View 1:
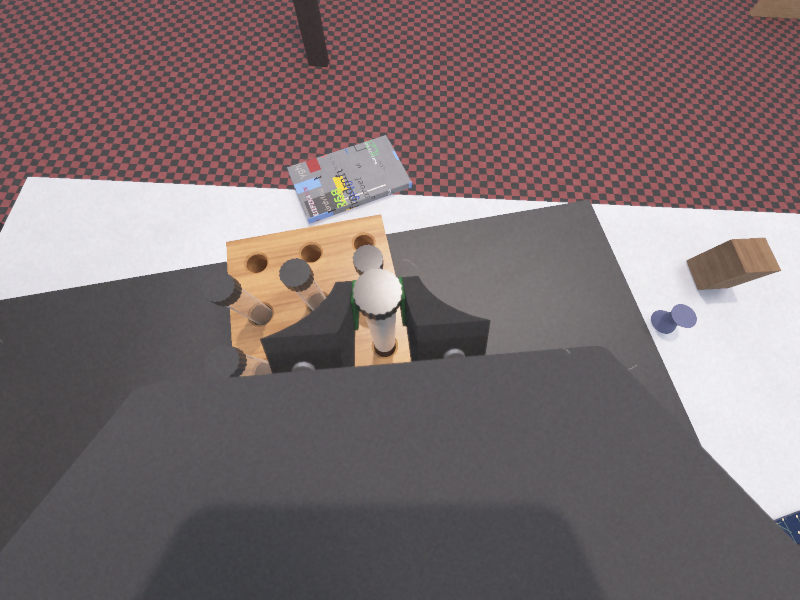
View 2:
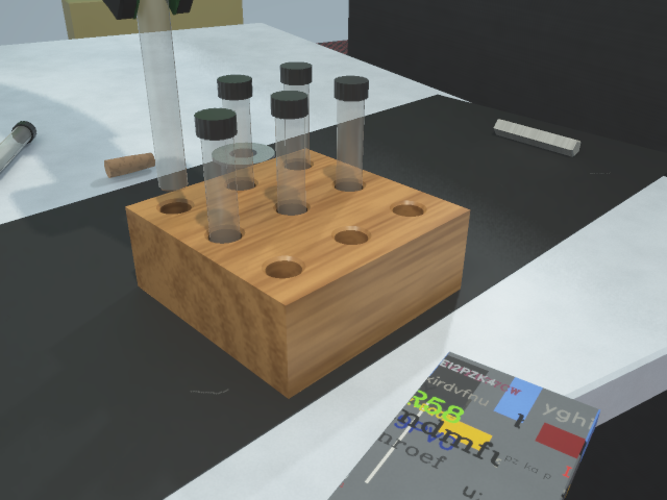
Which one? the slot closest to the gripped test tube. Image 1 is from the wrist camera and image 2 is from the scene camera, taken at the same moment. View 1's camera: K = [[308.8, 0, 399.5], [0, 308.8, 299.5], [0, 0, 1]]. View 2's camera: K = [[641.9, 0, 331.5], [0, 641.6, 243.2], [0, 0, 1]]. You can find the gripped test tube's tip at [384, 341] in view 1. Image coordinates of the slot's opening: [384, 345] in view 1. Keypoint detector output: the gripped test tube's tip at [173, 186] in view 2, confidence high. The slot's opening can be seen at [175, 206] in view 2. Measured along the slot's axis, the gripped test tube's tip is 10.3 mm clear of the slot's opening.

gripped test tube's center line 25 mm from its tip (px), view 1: [383, 333]
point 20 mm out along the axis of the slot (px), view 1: [384, 340]
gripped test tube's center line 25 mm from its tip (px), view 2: [167, 135]
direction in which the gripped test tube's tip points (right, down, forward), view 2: [-0.01, 0.88, 0.48]
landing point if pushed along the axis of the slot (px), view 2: [176, 206]
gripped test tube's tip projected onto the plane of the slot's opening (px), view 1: [384, 344]
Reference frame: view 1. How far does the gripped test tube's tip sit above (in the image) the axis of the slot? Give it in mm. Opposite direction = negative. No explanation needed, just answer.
0.8
